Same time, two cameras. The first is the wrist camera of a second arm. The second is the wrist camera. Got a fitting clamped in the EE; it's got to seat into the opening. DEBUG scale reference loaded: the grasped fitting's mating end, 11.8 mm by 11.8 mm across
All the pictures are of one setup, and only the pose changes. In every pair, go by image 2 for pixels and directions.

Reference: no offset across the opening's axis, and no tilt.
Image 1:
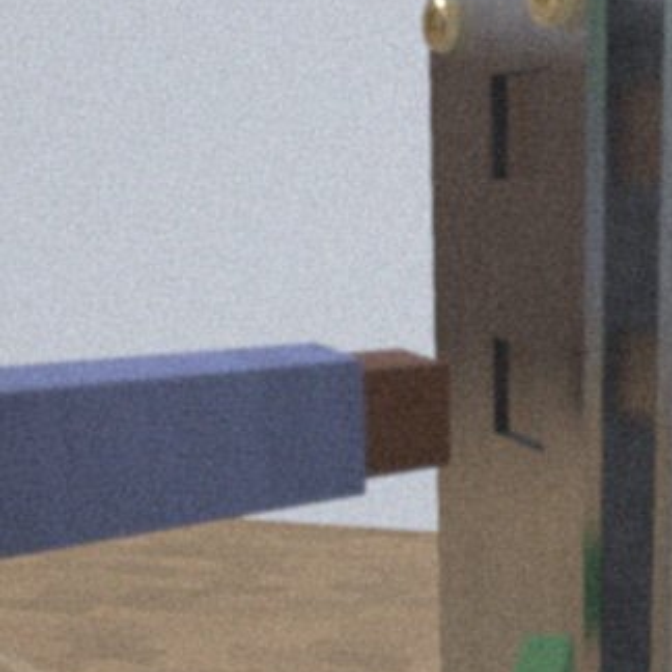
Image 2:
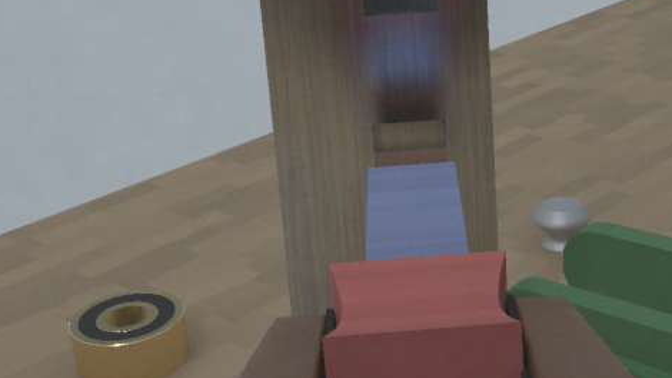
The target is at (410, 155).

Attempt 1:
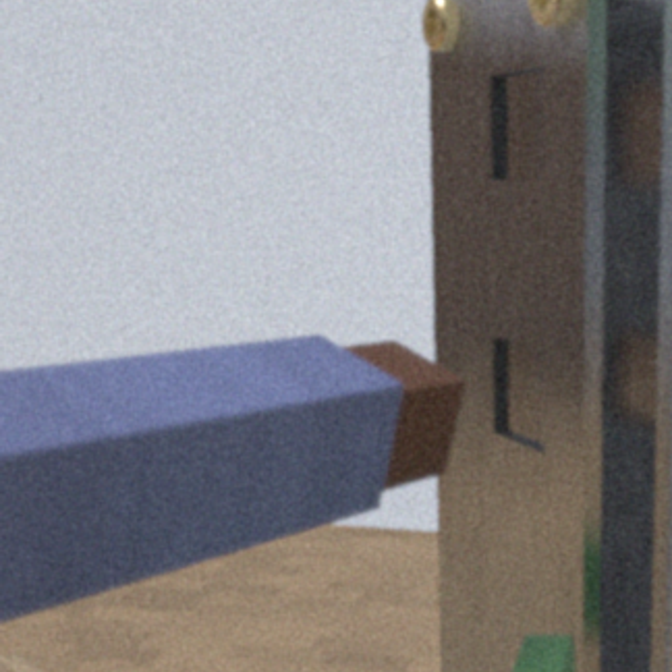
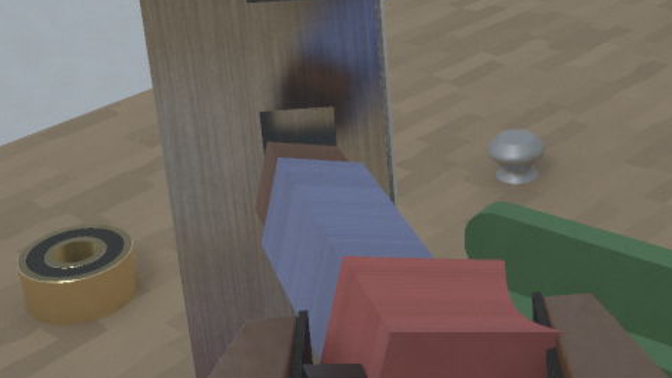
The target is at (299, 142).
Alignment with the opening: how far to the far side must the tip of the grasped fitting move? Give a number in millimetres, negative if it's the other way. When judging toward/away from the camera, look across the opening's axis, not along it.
0

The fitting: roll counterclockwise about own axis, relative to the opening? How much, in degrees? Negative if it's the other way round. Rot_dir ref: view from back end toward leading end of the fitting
-16

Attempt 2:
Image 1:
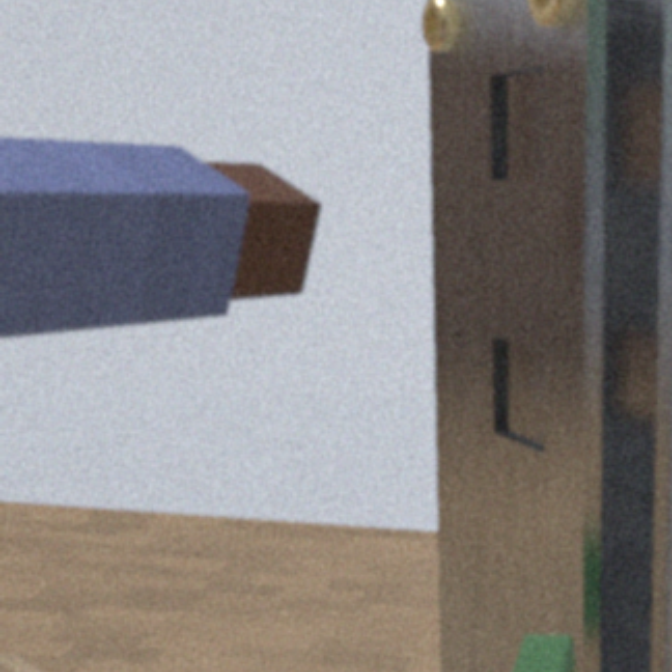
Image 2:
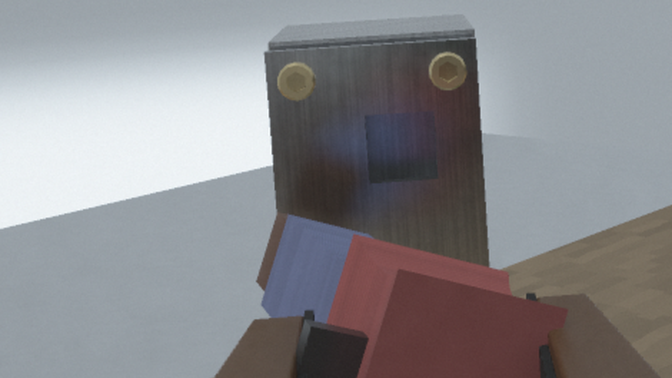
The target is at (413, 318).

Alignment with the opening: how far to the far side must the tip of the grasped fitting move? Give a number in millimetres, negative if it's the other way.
16

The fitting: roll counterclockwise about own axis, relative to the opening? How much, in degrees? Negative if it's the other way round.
-22

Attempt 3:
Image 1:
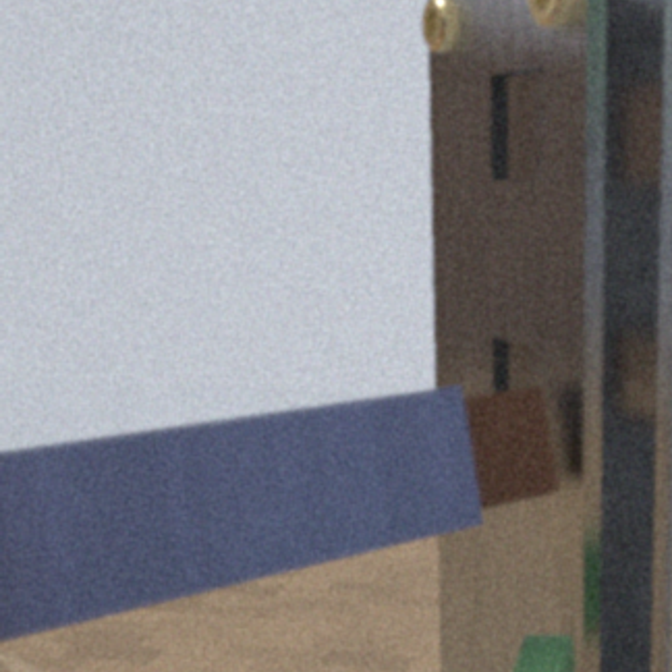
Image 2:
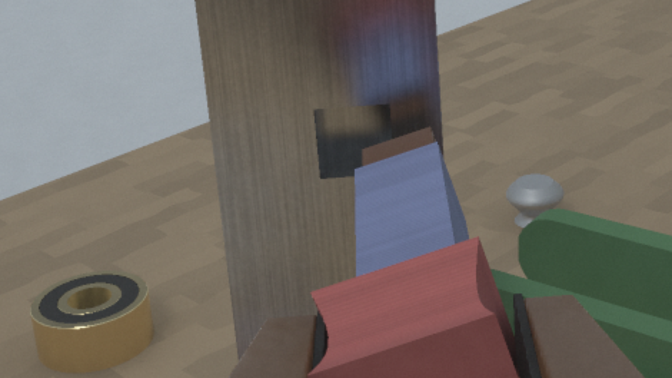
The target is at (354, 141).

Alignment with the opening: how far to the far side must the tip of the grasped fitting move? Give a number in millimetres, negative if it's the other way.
-3

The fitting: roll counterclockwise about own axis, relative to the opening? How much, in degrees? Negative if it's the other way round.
15
